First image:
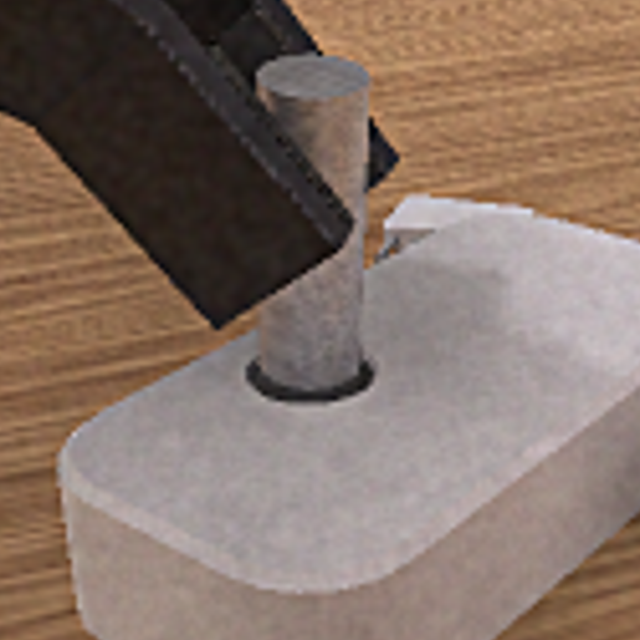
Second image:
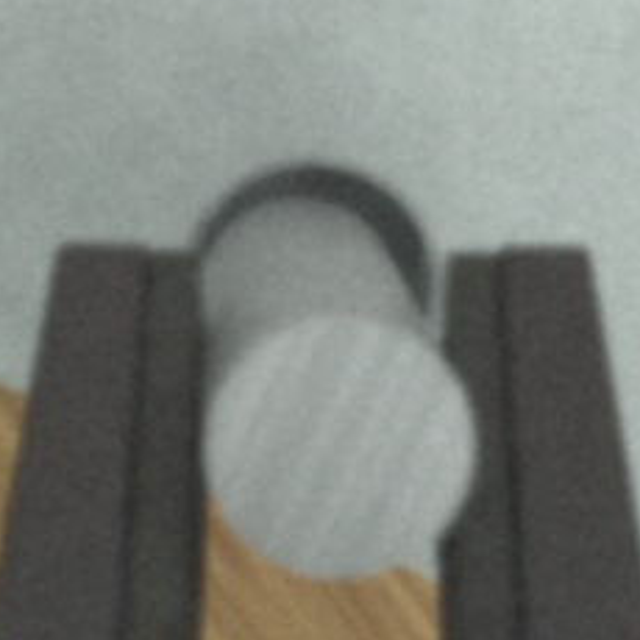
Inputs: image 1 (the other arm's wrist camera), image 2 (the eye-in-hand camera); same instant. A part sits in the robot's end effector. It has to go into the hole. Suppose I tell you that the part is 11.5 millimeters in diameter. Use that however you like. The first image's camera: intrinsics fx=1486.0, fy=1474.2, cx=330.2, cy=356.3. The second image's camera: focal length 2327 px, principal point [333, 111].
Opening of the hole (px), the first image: [311, 370]
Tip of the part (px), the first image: [309, 361]
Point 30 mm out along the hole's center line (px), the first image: [301, 120]
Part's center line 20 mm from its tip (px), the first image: [311, 206]
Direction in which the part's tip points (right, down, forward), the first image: [-0.02, 0.84, 0.55]
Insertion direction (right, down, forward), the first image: [0.03, 0.88, 0.48]
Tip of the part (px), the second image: [297, 296]
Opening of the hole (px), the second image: [312, 285]
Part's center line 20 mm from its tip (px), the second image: [319, 372]
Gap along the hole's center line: 0.7 mm
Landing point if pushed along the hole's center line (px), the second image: [297, 293]
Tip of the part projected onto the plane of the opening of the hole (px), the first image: [309, 366]

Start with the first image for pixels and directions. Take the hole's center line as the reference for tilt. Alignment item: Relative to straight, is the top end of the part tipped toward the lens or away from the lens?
The top end is tipped 5° toward the lens.

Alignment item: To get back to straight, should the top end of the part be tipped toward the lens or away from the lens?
The top end should be tipped 5° away from the lens.

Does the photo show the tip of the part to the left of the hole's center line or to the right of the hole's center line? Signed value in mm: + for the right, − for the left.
-0.2

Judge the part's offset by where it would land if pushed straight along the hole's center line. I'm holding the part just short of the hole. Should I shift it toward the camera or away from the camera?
I should shift it toward the camera.

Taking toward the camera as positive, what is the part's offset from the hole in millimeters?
-0.9 mm

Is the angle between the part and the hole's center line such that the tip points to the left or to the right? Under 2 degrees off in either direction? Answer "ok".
Left

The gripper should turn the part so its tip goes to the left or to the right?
So the tip goes to the right.

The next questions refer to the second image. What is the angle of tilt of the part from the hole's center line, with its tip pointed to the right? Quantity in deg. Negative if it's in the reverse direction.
-4

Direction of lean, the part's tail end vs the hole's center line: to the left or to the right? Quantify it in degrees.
4 degrees right

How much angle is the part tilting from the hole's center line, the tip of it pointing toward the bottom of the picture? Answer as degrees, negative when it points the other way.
4

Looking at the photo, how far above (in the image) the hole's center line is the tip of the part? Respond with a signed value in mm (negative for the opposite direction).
-0.5
